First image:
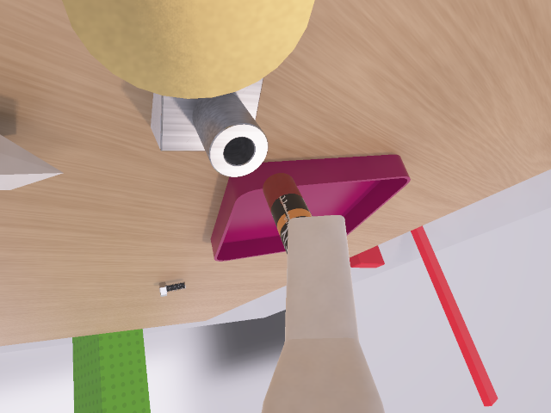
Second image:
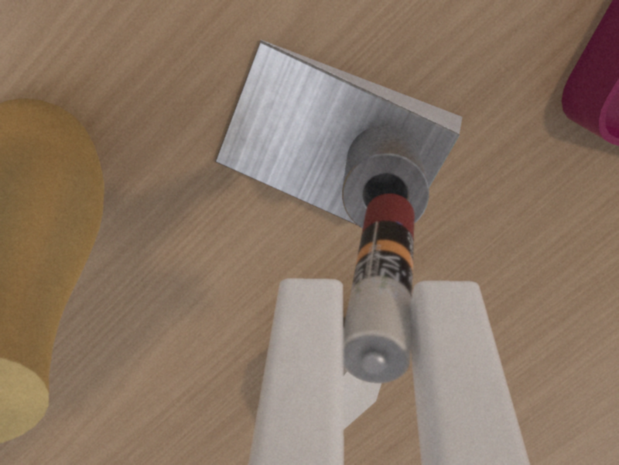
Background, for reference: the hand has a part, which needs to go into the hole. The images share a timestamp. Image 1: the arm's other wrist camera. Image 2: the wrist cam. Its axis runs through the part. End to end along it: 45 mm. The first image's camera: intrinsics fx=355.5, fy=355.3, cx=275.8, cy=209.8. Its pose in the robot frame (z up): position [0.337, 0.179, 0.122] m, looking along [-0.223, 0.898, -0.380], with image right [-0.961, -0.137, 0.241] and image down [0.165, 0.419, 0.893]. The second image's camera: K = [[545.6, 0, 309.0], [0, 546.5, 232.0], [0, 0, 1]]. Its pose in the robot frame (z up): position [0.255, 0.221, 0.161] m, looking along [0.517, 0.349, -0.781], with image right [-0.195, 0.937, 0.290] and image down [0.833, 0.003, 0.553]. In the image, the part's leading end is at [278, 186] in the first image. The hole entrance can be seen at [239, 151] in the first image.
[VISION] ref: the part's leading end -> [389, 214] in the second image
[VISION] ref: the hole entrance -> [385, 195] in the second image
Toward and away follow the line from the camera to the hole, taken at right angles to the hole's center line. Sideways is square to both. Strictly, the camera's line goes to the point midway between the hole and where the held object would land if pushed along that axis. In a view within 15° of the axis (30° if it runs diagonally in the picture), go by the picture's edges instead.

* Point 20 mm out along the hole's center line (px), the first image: [257, 182]
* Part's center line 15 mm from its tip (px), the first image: [291, 214]
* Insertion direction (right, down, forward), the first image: [-0.37, -0.62, 0.69]
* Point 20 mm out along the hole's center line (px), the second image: [387, 227]
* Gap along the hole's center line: 25.1 mm
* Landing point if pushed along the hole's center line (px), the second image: [387, 176]
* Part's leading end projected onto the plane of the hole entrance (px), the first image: [253, 147]
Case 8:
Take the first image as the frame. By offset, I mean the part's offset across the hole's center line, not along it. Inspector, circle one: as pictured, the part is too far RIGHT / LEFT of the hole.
Right
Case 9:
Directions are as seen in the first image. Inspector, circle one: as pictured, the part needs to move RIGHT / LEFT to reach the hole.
Left
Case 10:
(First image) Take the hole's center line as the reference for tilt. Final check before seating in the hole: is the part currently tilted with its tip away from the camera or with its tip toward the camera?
It is tilted with its tip 6° away from the camera.
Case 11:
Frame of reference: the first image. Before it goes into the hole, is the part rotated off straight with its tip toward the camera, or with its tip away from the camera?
It's rotated with its tip away from the camera.
